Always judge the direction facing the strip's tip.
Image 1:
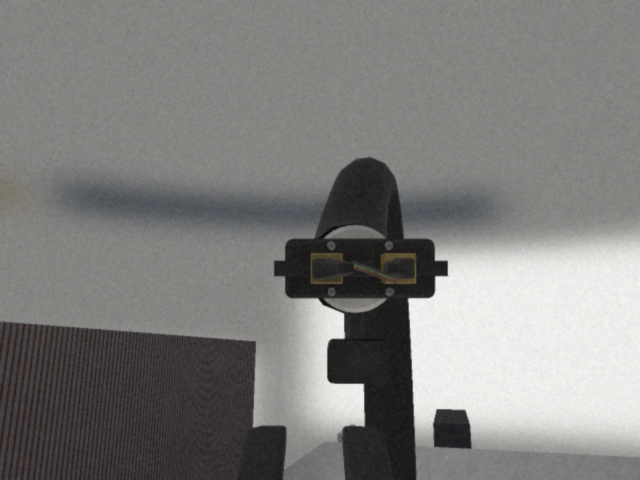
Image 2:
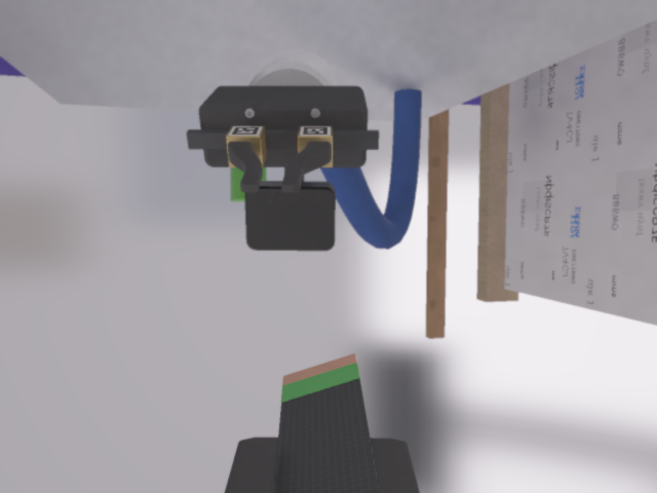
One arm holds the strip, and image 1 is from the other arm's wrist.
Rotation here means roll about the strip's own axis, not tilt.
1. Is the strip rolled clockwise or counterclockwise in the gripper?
Clockwise
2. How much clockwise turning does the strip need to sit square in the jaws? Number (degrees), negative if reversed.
-19.3
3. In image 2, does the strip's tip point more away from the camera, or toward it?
Away
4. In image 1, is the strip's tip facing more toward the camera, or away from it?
Toward
